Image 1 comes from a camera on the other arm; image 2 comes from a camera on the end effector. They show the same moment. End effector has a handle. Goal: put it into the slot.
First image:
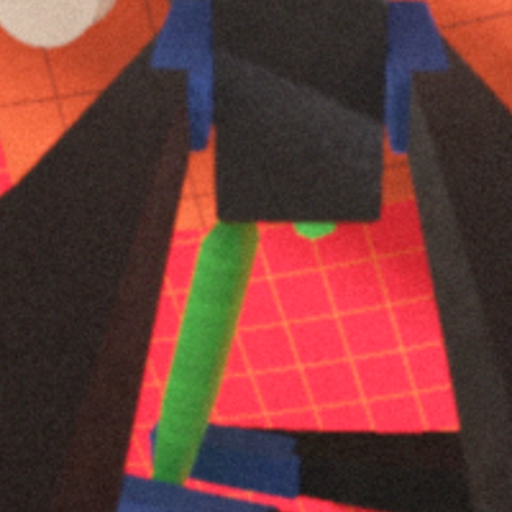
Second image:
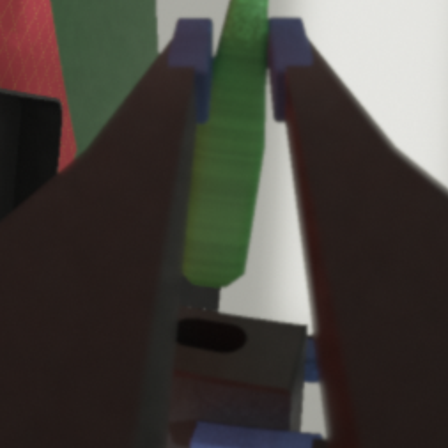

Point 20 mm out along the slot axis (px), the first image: (285, 272)

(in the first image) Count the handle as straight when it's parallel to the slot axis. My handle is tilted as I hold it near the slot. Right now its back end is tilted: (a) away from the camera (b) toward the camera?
b

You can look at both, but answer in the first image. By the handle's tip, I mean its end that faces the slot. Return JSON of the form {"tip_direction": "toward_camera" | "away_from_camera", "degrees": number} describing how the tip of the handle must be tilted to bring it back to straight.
{"tip_direction": "toward_camera", "degrees": 5}
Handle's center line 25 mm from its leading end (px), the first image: (204, 343)
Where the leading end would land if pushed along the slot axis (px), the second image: (211, 311)
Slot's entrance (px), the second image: (208, 335)
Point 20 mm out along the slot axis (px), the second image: (204, 275)
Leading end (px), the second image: (209, 281)

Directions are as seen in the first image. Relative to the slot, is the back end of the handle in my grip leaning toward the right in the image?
No

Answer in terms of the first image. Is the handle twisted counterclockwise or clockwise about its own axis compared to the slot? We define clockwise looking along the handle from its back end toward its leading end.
Counterclockwise

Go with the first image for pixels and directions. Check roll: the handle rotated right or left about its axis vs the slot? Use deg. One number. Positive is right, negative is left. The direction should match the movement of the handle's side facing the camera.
-14
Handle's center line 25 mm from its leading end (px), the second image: (222, 188)

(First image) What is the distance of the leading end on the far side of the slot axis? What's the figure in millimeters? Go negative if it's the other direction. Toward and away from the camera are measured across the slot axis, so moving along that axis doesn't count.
1.9
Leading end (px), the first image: (237, 218)
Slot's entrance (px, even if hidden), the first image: (285, 166)
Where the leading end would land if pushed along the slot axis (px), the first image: (236, 161)

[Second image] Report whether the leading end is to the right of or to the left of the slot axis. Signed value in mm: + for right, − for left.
1.0

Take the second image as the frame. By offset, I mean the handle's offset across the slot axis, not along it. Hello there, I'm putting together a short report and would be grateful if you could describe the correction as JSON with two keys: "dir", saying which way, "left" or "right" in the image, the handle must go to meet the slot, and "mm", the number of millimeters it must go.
{"dir": "left", "mm": 1.0}
